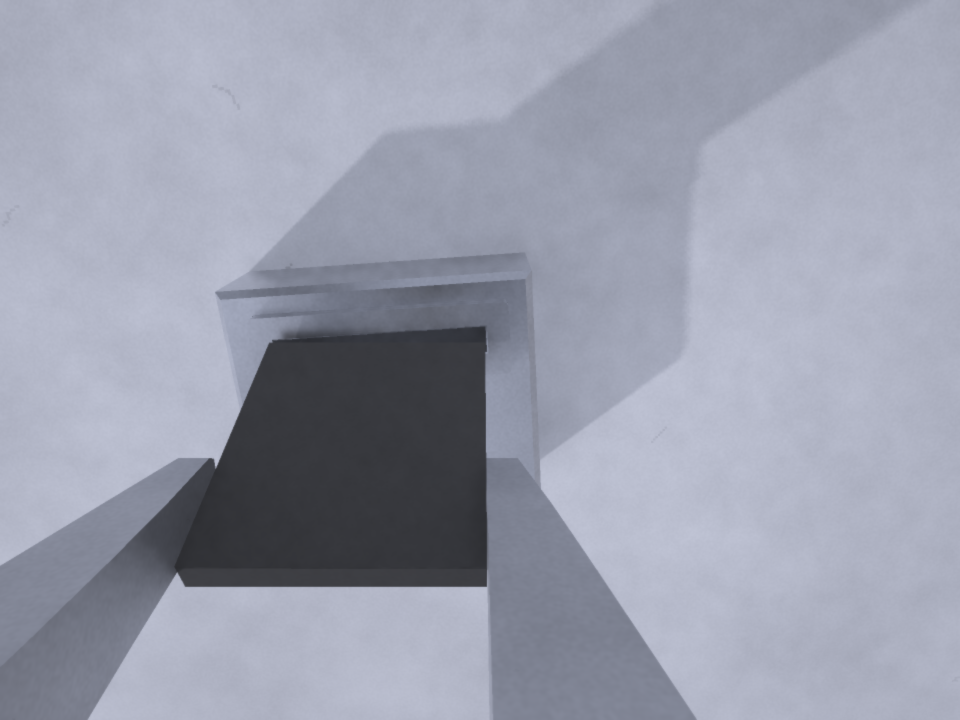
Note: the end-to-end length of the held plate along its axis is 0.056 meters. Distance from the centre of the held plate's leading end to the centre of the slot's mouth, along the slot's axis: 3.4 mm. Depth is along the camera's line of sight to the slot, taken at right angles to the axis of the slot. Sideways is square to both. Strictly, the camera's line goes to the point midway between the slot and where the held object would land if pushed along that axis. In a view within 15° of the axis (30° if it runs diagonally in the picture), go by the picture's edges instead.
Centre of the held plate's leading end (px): (378, 351)
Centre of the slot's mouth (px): (380, 346)
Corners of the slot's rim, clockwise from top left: (273, 340), (485, 326), (487, 352), (278, 366)
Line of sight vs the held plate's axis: 39°
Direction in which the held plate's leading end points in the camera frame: [0.00, -0.63, 0.77]
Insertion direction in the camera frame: [0.00, -0.33, 0.94]
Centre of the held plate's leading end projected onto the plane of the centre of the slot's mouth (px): (380, 346)
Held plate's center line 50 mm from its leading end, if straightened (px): (328, 459)
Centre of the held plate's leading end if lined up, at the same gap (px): (378, 351)
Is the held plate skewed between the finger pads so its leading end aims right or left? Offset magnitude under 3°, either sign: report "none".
none
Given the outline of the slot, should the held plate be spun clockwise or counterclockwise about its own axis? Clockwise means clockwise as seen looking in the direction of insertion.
Counterclockwise
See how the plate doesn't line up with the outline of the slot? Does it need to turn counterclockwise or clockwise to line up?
counterclockwise
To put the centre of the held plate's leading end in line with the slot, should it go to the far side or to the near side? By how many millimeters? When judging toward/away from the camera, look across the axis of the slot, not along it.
Near side, 0.1 mm
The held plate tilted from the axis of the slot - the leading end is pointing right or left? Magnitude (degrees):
Left, 9°
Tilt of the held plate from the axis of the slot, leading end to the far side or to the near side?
Near side
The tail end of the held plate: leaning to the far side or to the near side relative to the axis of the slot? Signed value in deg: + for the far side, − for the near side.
18
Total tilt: 20°
